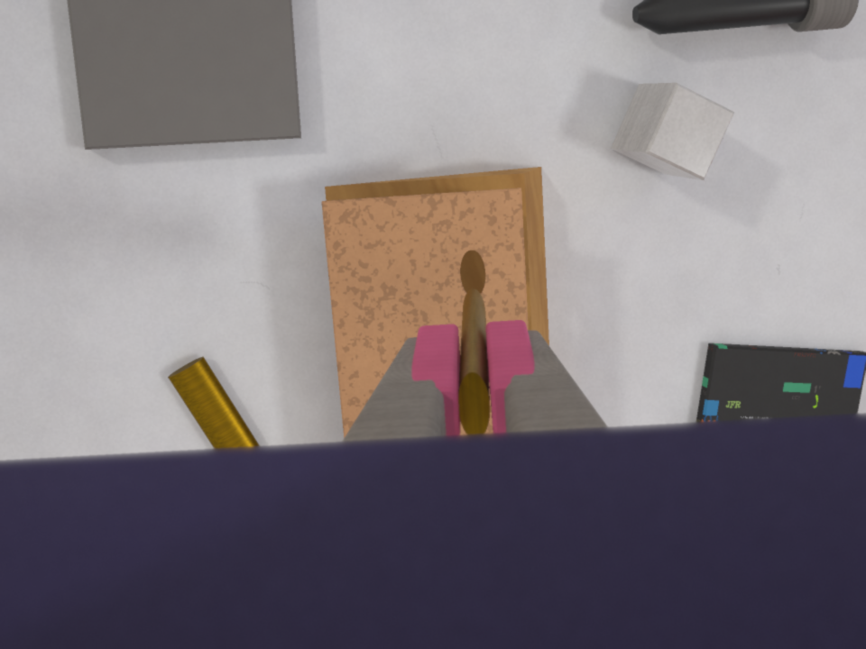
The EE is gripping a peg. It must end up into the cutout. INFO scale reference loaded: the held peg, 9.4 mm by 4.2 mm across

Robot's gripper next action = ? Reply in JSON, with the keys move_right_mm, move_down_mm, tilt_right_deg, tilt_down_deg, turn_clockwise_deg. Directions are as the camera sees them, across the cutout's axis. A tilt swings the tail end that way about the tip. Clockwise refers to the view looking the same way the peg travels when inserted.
{"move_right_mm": -0.2, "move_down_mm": -0.5, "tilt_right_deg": 0, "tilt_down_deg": 0, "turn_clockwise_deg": 0}
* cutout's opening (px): (472, 274)
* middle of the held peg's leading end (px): (474, 313)
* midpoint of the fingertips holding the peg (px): (473, 349)
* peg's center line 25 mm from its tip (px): (474, 348)
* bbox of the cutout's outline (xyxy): [460, 250, 485, 297]
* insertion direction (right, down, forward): [0.04, -0.24, 0.97]
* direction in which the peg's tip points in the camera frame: [0.04, -0.24, 0.97]
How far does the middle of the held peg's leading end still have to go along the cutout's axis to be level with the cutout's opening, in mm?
Unclear when looking along the axis: roughly 17 to 40 mm. A look from the side would settle it.
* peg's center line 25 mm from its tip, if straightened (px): (474, 348)
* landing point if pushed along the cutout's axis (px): (473, 276)
